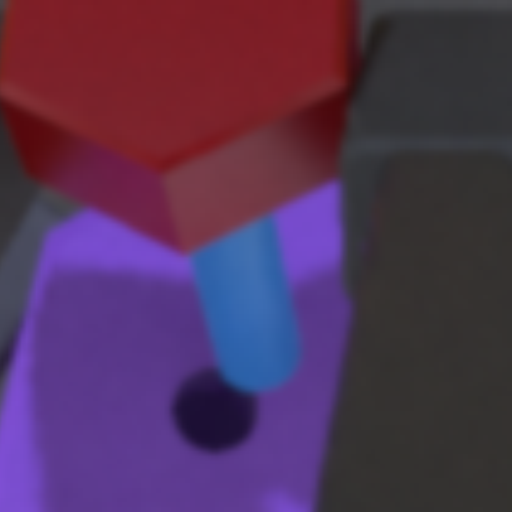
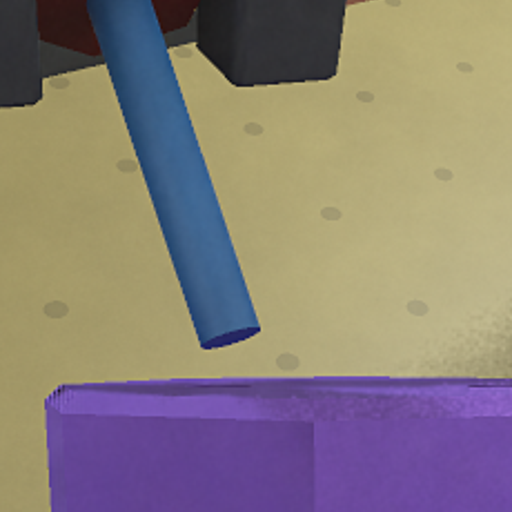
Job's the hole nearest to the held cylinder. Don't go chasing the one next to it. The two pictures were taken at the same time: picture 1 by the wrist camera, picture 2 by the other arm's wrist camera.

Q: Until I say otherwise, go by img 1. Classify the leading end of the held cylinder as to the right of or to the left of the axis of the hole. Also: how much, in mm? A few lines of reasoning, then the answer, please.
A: Tip at (259, 352), hole at (215, 409)
Gap along the axis ≈ 3.7 mm
Pushed straight in, it lands at (254, 362)
Its miss has a component of 36.6 px to the right
Scale that way ≈ 16.53 px/mm
Offset = 36.6 / 16.53 = 2.2 mm
Final answer: 2.2 mm right

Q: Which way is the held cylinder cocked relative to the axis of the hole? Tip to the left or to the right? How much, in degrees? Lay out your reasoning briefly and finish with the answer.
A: Tip at (259, 352)
30 mm back along its center line: (194, 80)
If it were straight, that would be at (312, 253)
The difference has a component of 122.3 px to the left
At about 21.21 px/mm, that's 122.3 / 21.21 = 5.8 mm
Its back end leans asin(5.8 / 30) = 11° that way, so its tip points to the right
Final answer: 11 degrees right

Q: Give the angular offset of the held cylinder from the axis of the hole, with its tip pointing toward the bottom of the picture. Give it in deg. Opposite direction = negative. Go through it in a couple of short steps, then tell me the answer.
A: Tip at (259, 352)
30 mm back along its center line: (194, 80)
If it were straight, that would be at (312, 253)
The difference has a component of 176.0 px toward the top of the picture
At about 20.35 px/mm, that's 176.0 / 20.35 = 8.6 mm
Its back end leans asin(8.6 / 30) = 17° that way, so its tip points toward the bottom of the picture
Final answer: 17

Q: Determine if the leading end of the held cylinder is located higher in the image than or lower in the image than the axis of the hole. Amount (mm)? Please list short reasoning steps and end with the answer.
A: Tip at (259, 352), hole at (215, 409)
Gap along the axis ≈ 3.7 mm
Pushed straight in, it lands at (254, 362)
Its miss has a component of 48.2 px toward the top of the picture
Scale that way ≈ 16.38 px/mm
Offset = 48.2 / 16.38 = 2.9 mm
Final answer: 2.9 mm higher
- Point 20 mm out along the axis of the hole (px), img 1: (240, 359)
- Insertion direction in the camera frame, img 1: [-0.20, 0.31, 0.93]
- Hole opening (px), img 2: (220, 386)
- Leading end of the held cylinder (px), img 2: (231, 338)
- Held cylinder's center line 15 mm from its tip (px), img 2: (171, 159)
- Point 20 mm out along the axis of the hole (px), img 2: (212, 113)
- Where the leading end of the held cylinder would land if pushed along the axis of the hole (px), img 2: (232, 384)
